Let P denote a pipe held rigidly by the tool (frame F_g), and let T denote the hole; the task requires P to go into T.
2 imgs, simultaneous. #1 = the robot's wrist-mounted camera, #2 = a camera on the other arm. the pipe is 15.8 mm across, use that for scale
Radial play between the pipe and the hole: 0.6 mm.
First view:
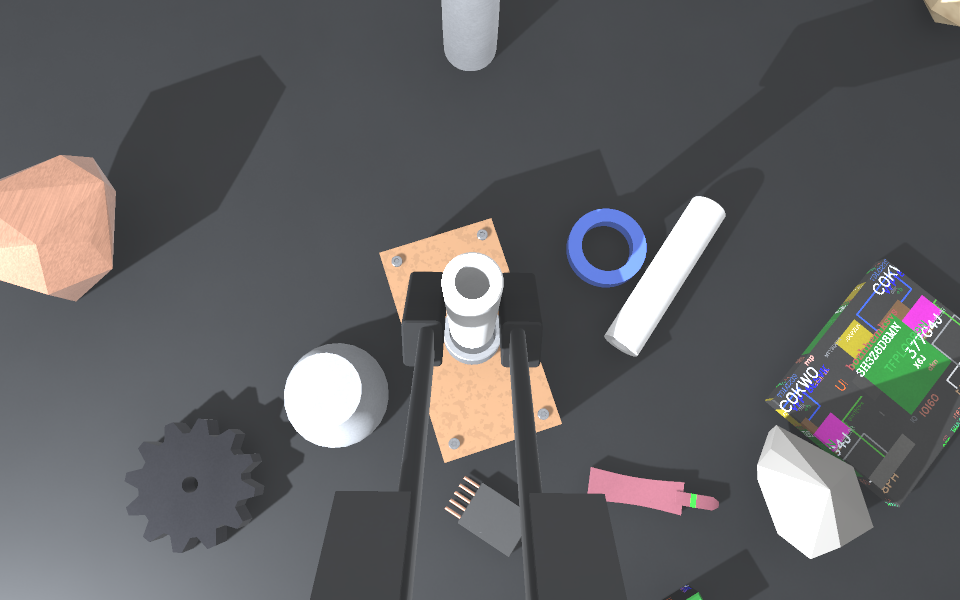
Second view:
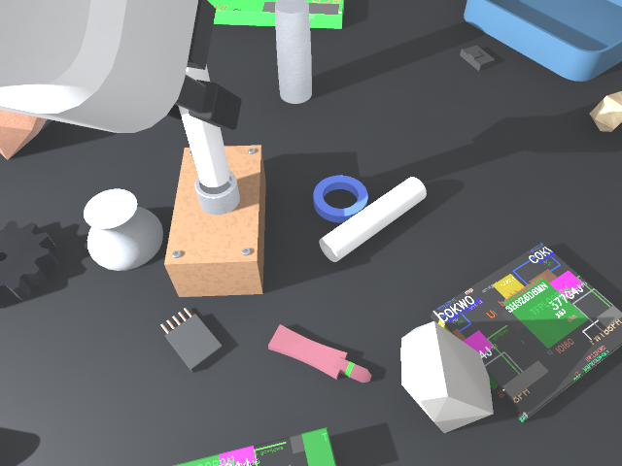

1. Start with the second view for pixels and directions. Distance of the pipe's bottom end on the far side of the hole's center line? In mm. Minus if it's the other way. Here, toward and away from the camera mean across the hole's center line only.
1.0
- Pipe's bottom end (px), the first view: x=472, y=326
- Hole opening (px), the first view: x=472, y=330
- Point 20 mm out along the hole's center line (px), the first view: x=473, y=321
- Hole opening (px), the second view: x=215, y=182
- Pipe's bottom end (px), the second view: x=214, y=176
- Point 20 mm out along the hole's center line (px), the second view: x=208, y=154
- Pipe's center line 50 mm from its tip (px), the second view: x=194, y=96
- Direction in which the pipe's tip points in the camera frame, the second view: [0.02, 0.60, 0.80]
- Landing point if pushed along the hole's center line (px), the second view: x=215, y=180
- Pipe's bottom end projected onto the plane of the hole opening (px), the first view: x=472, y=327
